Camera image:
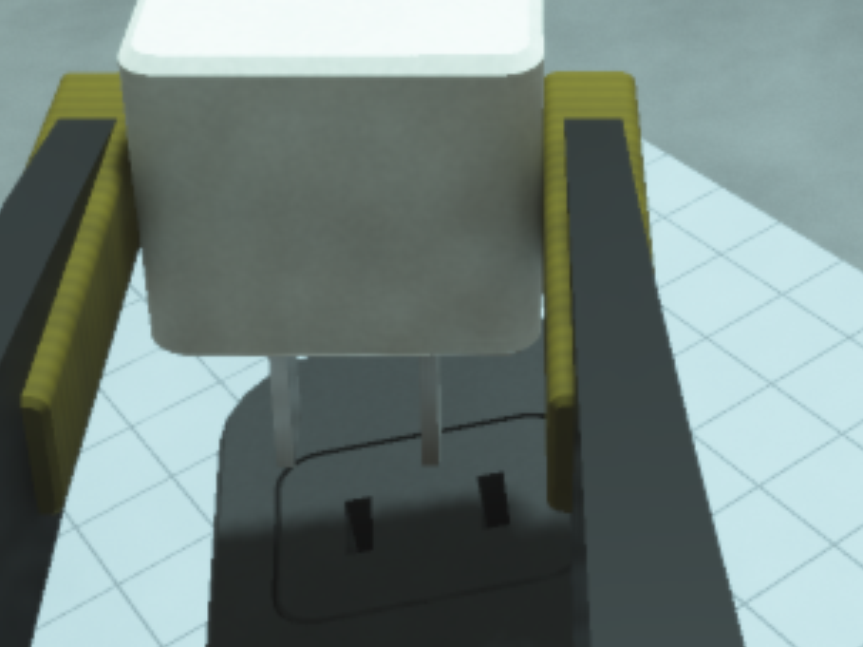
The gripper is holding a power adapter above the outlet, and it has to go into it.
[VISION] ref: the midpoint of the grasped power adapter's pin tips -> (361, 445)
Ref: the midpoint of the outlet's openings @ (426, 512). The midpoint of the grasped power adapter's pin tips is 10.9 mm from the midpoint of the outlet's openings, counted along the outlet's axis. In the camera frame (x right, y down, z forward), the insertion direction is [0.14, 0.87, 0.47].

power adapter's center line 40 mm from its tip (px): (340, 59)
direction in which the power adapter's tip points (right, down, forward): [-0.01, 0.87, 0.50]
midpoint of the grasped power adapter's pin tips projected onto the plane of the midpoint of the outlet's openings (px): (383, 536)

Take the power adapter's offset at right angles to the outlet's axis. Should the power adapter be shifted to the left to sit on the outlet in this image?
No

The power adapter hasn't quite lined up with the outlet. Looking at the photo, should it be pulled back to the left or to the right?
It should be pulled back to the right.

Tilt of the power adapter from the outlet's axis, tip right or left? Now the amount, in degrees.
left, 8°

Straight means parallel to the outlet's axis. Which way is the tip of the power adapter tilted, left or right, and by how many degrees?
Left, 8 degrees

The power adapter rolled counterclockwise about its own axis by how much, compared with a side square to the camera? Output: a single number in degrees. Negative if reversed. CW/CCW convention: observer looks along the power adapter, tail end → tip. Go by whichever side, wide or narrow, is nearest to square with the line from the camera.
-6

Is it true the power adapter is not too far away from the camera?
Yes

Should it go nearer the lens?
No

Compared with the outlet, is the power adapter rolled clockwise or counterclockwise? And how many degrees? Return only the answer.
clockwise, 6°

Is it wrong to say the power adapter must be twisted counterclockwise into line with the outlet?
No

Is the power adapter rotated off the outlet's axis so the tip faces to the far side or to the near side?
far side
